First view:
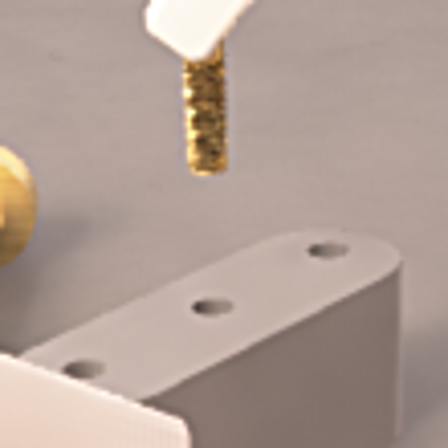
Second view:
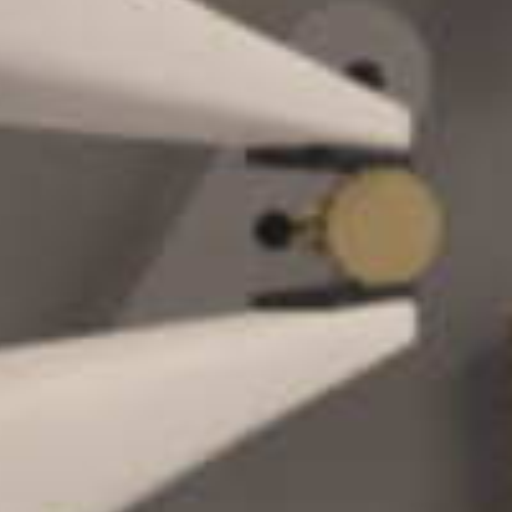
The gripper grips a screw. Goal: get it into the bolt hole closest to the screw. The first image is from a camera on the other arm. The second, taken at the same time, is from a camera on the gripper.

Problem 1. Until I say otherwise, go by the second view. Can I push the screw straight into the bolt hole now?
Yes. It's lined up and straight, so push it straight in.
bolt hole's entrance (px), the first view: (213, 306)
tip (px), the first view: (208, 168)
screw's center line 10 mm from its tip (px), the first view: (205, 99)
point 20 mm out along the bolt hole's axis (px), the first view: (208, 175)
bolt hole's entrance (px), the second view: (274, 230)
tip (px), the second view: (312, 229)
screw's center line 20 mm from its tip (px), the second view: (355, 227)
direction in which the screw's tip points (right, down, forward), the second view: [-0.33, 0.00, 0.94]
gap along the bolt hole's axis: 21.0 mm
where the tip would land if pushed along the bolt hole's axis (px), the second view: (274, 230)
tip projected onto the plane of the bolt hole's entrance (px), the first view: (213, 306)
